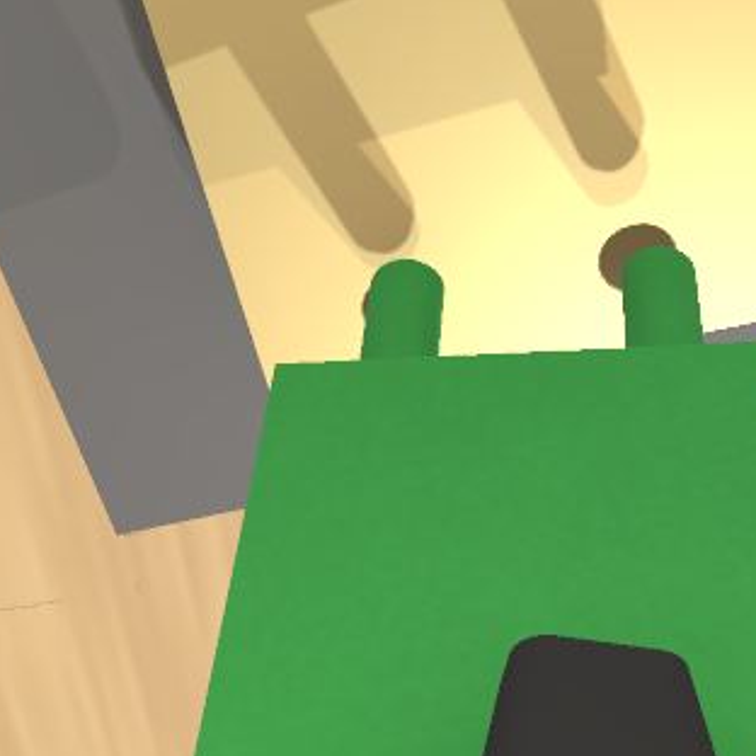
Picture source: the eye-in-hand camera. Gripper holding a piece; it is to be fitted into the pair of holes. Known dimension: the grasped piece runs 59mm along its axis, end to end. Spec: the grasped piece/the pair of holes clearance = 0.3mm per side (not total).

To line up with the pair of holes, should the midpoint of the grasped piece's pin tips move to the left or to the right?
left
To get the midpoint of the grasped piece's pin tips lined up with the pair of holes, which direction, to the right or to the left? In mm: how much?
left, 1.0 mm
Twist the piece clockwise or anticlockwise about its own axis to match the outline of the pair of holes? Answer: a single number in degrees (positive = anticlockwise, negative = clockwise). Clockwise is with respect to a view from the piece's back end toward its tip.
+4
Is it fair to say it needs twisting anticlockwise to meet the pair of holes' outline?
Yes
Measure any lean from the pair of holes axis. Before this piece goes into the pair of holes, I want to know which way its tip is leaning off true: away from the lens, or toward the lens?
Toward the lens
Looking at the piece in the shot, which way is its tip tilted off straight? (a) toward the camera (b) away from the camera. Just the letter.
a
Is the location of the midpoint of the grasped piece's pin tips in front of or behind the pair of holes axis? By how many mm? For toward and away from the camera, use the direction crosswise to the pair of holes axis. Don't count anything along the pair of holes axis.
in front, 2.7 mm
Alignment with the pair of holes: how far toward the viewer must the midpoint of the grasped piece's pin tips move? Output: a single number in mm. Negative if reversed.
-2.7
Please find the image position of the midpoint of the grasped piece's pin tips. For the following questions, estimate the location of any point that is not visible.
(532, 277)
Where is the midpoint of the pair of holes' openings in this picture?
(520, 282)
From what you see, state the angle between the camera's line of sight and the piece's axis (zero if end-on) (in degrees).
37°
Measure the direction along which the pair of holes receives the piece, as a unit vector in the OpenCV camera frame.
[-0.15, -0.59, 0.79]
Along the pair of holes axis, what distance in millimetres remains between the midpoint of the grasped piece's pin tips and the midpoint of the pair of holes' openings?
4.0 mm
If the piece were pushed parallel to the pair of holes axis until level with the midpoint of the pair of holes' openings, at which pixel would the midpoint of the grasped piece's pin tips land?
(525, 250)
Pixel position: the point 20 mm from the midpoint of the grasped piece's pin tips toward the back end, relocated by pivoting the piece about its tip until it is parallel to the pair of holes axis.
(576, 441)
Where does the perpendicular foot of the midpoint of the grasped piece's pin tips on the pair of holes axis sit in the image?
(527, 310)
